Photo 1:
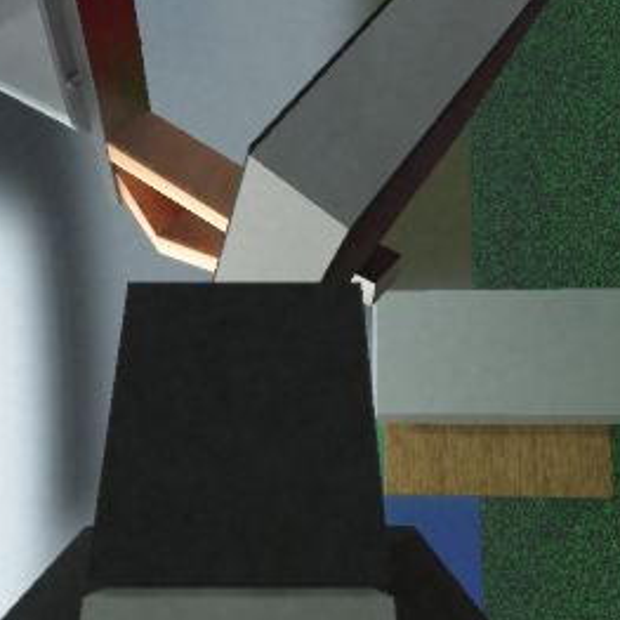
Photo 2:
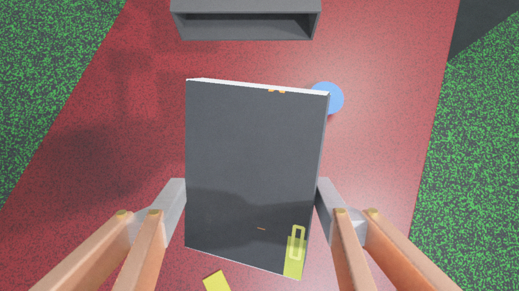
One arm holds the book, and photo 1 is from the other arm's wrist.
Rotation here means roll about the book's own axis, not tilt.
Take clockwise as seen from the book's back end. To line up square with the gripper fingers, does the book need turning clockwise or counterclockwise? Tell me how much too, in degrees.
18° clockwise

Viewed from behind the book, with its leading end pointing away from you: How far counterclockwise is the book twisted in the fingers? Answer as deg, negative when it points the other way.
18

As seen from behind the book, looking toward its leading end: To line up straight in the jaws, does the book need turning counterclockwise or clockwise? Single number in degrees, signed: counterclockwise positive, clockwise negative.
-18
